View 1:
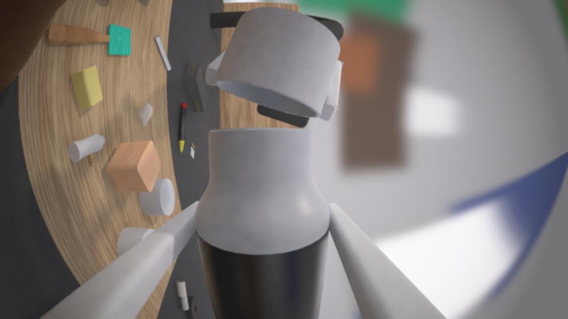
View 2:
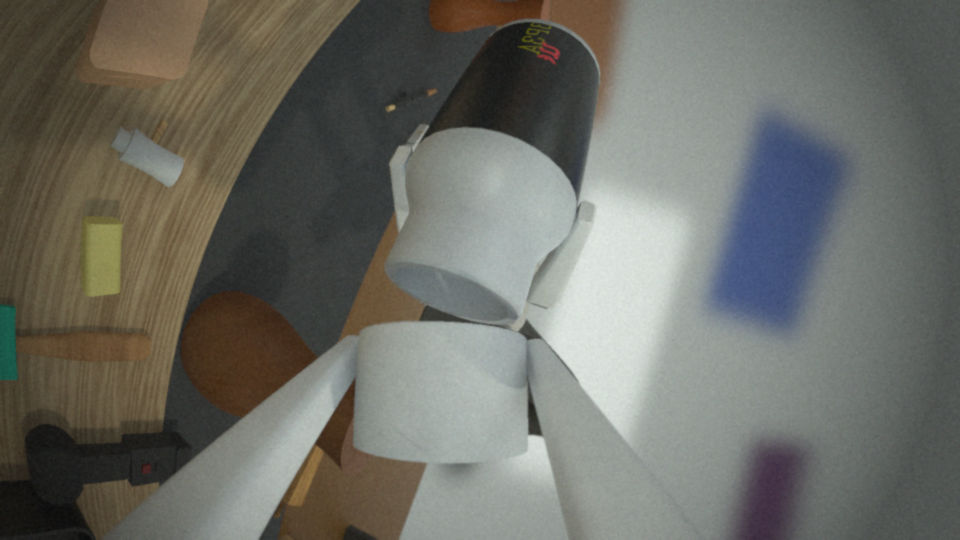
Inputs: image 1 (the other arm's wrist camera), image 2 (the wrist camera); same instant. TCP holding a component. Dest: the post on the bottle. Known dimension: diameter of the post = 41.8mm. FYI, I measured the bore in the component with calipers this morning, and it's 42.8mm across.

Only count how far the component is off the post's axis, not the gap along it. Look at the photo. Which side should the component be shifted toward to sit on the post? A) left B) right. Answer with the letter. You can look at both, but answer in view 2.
A
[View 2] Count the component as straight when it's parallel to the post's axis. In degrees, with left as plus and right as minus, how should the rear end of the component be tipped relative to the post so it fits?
+18.0°
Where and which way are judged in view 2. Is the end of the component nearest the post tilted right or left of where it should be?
left
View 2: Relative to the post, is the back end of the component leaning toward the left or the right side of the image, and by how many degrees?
Toward the right side, 18.0 degrees
